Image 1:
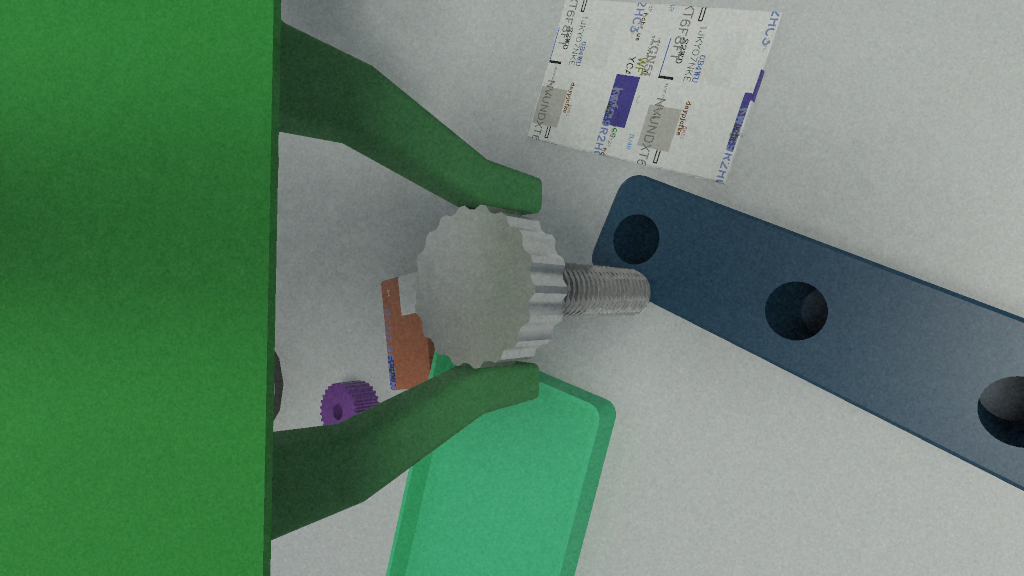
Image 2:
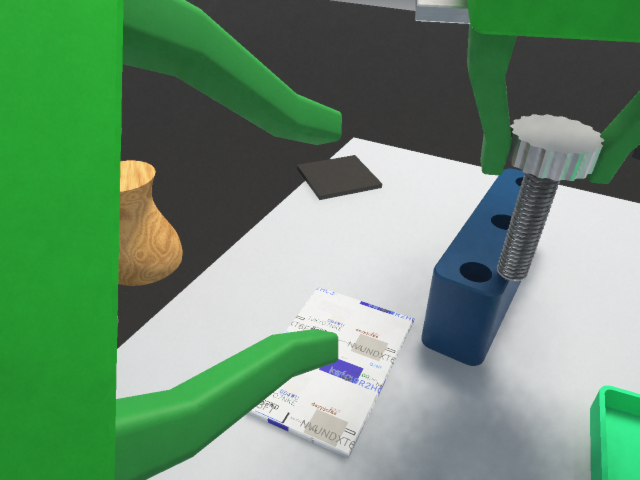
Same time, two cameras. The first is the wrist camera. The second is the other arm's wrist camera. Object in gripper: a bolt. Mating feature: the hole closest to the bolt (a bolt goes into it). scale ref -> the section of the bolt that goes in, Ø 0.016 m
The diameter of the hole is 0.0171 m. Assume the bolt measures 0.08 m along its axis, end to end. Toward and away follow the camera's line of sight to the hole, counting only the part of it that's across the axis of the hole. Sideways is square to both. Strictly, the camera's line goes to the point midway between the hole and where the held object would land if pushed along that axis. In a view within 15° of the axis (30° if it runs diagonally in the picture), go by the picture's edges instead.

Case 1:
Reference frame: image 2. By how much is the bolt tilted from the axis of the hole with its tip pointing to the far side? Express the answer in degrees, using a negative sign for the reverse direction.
+1.2
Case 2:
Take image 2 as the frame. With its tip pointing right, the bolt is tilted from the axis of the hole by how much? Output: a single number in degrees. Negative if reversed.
-1.0
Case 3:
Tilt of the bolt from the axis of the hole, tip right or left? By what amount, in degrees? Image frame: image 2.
1.0° left
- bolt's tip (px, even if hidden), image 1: (630, 292)
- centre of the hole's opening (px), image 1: (635, 239)
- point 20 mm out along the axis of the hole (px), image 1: (607, 233)
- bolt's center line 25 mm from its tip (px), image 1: (591, 290)
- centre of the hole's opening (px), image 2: (475, 271)
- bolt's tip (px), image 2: (511, 272)
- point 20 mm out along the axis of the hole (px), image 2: (483, 241)
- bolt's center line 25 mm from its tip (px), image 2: (523, 234)
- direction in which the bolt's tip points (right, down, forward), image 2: [-0.02, 0.79, 0.61]
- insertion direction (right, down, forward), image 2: [-0.01, 0.81, 0.59]
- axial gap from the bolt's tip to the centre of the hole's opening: 2 mm
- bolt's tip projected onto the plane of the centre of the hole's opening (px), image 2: (510, 275)
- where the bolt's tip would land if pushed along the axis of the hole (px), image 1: (633, 292)
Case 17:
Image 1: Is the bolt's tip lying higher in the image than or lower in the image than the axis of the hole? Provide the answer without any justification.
lower
